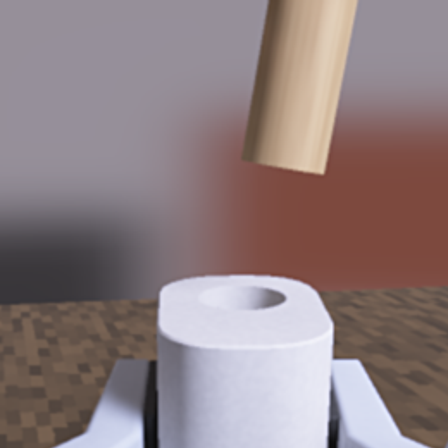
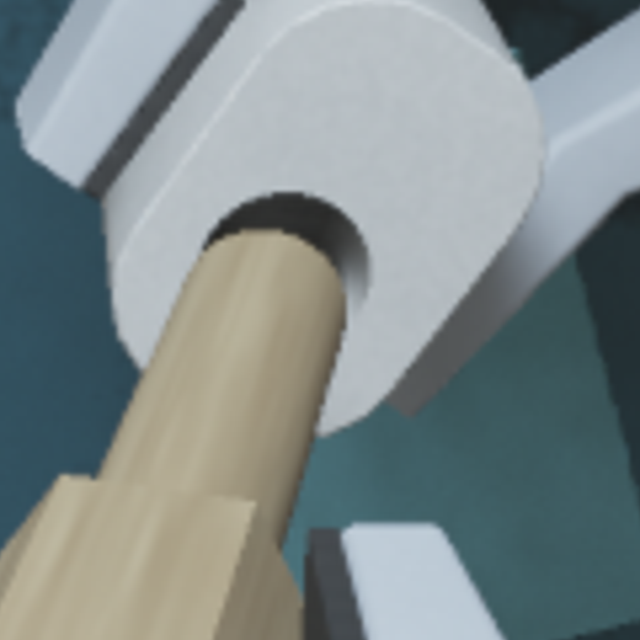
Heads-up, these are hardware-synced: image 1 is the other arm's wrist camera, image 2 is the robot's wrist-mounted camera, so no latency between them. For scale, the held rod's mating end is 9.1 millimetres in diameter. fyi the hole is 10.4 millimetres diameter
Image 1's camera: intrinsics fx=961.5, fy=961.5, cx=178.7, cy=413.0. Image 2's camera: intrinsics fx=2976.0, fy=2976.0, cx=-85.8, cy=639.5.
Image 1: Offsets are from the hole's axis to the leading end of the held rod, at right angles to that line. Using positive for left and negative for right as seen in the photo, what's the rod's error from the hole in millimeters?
-4.1 mm
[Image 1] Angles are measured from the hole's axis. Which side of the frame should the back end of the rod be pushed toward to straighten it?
Left
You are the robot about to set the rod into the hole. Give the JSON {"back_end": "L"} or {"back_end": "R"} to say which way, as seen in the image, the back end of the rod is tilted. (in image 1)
{"back_end": "R"}
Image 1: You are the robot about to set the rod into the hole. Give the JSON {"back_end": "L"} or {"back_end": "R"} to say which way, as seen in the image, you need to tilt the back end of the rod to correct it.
{"back_end": "L"}
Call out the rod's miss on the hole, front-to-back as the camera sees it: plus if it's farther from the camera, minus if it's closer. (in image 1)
-1.0 mm
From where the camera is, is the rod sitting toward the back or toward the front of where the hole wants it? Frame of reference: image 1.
front
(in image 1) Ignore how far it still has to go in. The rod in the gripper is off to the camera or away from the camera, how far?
To the camera, 1.0 mm.
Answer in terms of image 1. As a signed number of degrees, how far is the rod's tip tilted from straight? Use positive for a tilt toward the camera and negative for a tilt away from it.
+8°
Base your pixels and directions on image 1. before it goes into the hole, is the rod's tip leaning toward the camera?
yes
